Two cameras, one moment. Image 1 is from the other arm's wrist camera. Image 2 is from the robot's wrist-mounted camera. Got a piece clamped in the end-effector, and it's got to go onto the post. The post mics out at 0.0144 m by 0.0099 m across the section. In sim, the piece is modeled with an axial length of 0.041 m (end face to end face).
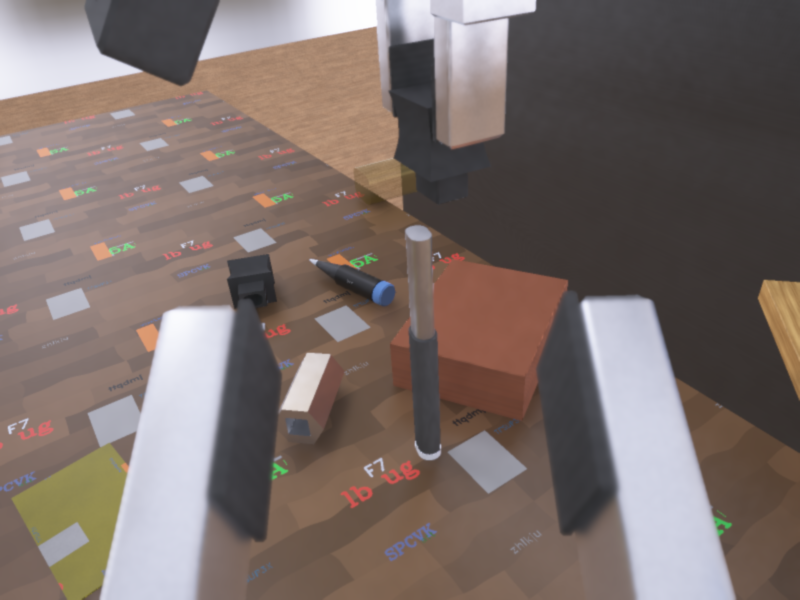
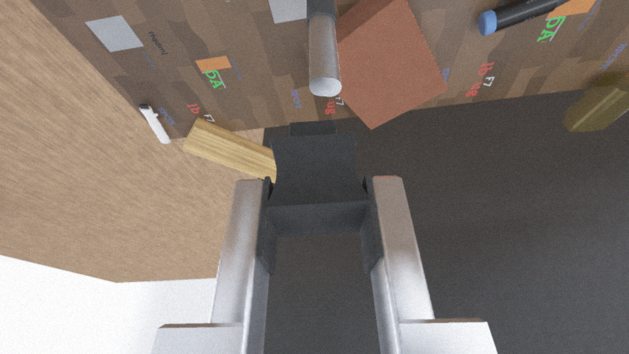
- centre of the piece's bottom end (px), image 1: (441, 193)
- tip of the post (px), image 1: (418, 233)
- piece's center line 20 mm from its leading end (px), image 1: (440, 146)
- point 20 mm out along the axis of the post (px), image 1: (416, 190)
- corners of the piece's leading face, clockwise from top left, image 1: (415, 190), (445, 182), (469, 196), (437, 205)
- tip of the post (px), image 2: (325, 87)
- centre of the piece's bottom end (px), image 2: (312, 132)
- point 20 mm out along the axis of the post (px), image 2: (327, 119)
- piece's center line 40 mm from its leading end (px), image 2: (318, 219)
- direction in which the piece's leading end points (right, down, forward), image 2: [-0.06, -0.84, 0.54]
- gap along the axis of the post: 19 mm
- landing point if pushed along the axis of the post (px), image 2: (312, 102)
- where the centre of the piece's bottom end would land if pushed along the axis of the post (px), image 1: (442, 233)
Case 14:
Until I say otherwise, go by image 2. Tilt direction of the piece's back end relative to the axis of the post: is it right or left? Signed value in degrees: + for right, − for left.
2
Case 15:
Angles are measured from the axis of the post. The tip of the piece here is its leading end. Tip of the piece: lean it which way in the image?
Right
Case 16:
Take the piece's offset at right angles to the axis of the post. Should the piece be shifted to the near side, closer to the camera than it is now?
Yes
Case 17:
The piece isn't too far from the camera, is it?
Yes, it is.
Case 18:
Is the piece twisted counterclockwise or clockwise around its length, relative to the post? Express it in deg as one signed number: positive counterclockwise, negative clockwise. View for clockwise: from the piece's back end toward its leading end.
8
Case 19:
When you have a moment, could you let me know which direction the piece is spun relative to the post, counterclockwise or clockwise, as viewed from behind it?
Counterclockwise
